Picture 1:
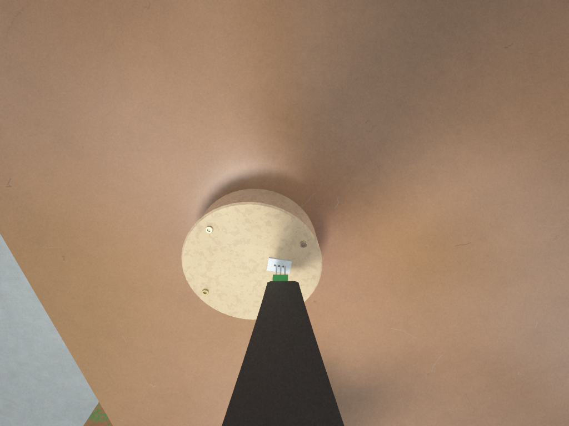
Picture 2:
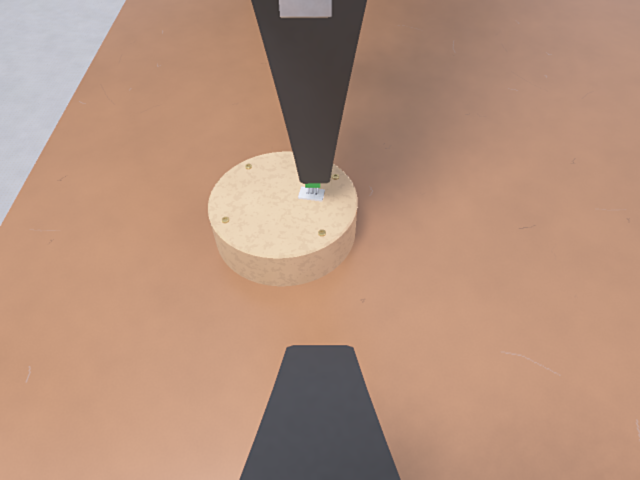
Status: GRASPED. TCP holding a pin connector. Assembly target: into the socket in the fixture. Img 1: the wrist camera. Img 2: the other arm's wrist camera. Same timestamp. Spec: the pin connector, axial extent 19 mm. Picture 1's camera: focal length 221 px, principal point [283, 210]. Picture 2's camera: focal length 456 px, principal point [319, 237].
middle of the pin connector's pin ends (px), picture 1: [280, 266]
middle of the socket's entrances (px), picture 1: [279, 266]
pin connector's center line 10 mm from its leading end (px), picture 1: [280, 280]
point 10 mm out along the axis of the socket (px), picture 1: [278, 276]
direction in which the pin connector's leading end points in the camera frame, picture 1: [0.00, -0.55, 0.84]
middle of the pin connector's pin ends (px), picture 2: [313, 193]
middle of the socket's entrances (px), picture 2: [311, 193]
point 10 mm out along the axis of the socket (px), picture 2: [311, 180]
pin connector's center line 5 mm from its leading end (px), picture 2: [312, 188]
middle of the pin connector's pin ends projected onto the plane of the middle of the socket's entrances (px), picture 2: [313, 193]
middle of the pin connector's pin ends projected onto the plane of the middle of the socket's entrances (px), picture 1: [280, 266]
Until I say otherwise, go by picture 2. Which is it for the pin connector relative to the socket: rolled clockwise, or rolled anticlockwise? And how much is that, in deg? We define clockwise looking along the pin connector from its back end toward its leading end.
Can't tell exactly from this view: somewhere between 4 degrees anticlockwise and 32 degrees anticlockwise. A closer look or another angle would help.
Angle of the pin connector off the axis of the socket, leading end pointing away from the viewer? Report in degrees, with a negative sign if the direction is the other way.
12
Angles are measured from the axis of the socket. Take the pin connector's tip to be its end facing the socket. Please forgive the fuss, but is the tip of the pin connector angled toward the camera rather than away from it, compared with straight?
No
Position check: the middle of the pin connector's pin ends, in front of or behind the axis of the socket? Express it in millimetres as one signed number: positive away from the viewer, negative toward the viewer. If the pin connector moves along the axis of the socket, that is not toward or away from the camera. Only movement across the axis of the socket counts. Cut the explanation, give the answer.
0
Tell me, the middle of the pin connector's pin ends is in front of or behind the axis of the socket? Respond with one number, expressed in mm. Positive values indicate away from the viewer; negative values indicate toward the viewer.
0
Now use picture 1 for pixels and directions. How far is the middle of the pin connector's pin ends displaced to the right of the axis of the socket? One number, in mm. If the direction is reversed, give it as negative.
1
